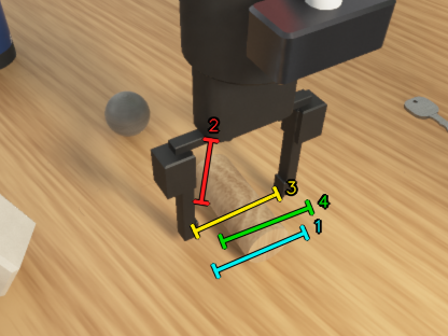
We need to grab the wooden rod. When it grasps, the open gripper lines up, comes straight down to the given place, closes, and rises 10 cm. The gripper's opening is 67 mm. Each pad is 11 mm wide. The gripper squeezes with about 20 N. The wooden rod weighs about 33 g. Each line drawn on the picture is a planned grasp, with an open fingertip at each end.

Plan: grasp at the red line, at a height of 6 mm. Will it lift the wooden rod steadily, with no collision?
No.
